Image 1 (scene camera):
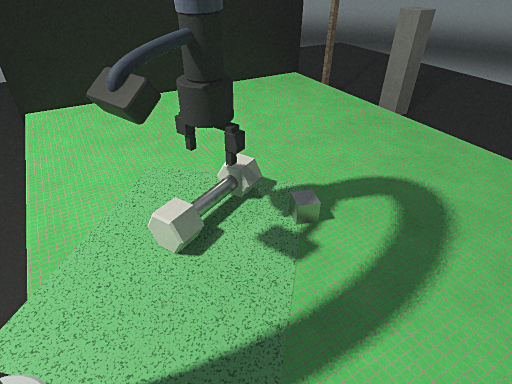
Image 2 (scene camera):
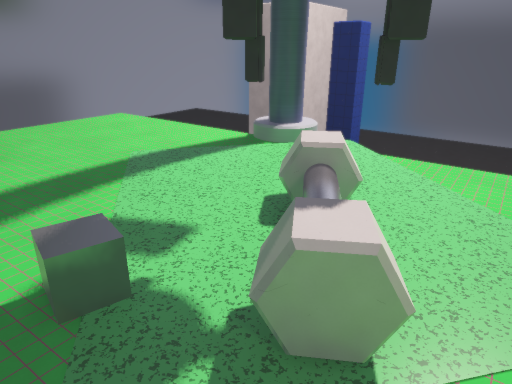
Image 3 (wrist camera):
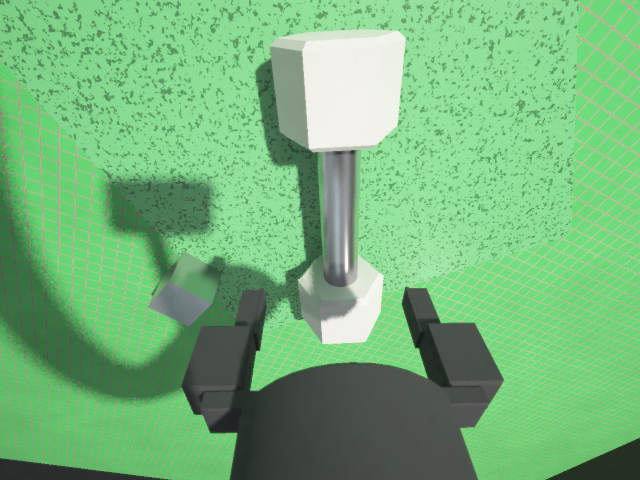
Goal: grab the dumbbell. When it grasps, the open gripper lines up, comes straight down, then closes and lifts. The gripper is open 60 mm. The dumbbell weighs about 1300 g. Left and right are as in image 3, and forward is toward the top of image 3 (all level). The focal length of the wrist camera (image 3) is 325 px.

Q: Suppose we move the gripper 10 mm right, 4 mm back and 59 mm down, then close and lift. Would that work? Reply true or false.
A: false
